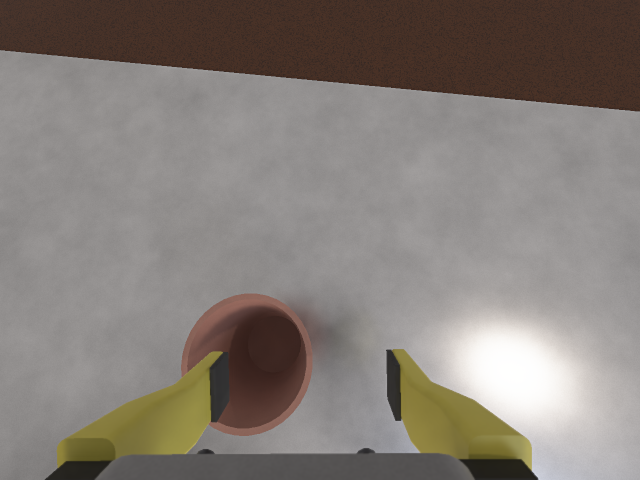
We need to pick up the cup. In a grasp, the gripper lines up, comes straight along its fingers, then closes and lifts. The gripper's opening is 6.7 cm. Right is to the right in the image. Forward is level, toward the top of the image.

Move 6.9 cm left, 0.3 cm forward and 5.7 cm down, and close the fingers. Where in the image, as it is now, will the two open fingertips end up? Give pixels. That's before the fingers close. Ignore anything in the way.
(152, 349) and (257, 348)

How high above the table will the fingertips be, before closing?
6.9 cm

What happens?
It's held firmly, and lifts cleanly.
